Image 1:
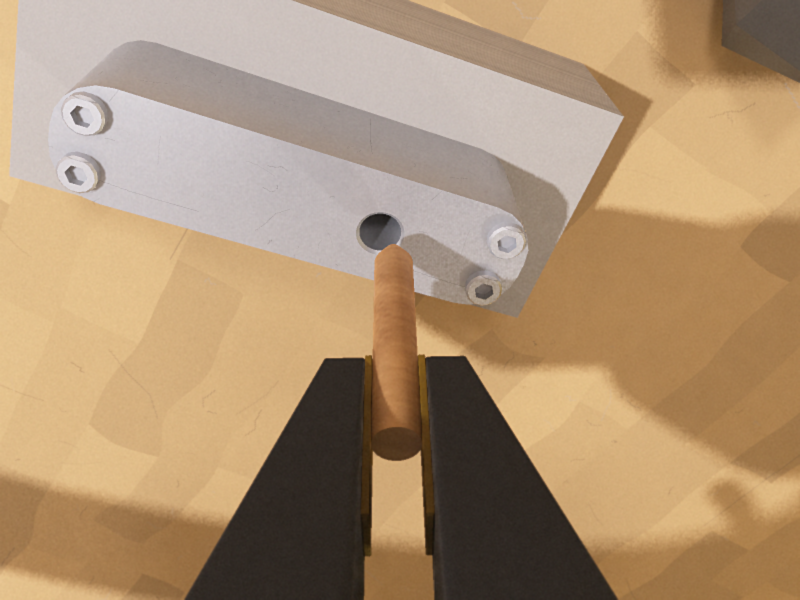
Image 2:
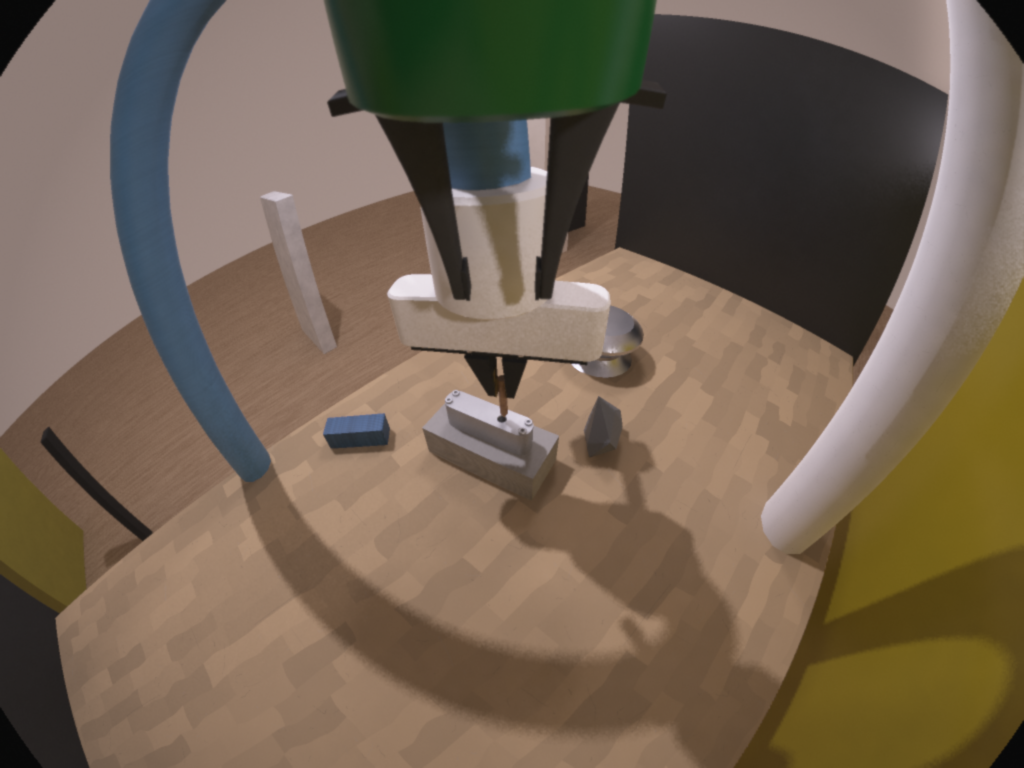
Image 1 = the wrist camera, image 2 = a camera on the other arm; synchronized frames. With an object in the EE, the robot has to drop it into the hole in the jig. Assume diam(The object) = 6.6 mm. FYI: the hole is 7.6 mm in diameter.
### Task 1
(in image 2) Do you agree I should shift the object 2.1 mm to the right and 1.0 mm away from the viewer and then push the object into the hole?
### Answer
Not yet. That move goes the wrong way. Tilt the object's back end 3.8° away from the viewer, pivoting on its tip. Shift the object 2.1 mm to the left and 1.0 mm away from the viewer. Then slide it straight in.
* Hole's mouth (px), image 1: (380, 233)
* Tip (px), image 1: (393, 250)
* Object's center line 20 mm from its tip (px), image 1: (394, 322)
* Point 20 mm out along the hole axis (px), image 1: (380, 294)
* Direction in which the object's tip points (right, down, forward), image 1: [-0.02, -0.62, 0.78]
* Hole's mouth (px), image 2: (501, 418)
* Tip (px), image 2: (504, 415)
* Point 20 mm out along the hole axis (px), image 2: (501, 402)
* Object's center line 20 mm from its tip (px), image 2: (503, 399)
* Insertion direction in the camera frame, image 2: [0.01, 0.72, 0.69]
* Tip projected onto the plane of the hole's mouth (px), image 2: (504, 419)
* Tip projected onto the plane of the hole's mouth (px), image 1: (393, 236)
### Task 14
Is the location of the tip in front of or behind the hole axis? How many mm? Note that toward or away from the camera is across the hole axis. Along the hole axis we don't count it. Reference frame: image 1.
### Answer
0.5 mm behind
